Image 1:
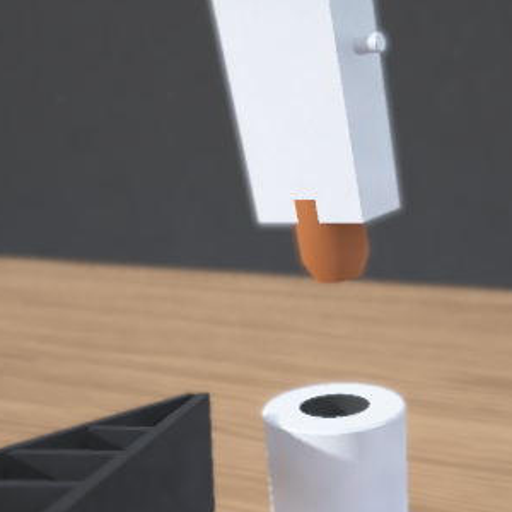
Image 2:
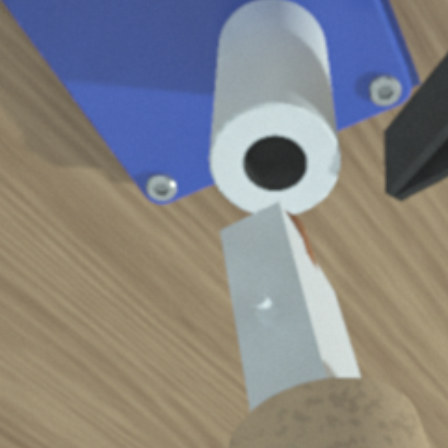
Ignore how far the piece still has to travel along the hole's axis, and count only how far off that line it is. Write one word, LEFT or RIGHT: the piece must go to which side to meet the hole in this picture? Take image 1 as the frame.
LEFT
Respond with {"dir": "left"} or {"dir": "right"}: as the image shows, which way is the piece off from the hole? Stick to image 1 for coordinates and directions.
{"dir": "right"}
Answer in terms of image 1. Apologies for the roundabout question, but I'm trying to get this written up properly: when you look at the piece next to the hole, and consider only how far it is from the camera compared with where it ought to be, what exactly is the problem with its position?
It's too close to the camera
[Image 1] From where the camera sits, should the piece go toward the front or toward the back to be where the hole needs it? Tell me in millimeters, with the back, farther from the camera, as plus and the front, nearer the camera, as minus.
+1.5 mm
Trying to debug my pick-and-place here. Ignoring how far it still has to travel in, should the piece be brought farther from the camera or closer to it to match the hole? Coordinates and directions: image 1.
Farther
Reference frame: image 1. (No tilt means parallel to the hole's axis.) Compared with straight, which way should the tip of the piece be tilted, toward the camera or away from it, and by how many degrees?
Toward the camera, 4°
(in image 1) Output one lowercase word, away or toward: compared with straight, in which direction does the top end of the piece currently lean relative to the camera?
toward
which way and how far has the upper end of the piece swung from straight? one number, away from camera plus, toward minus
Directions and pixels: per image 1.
-4°
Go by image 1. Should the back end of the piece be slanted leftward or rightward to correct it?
It should be slanted rightward.
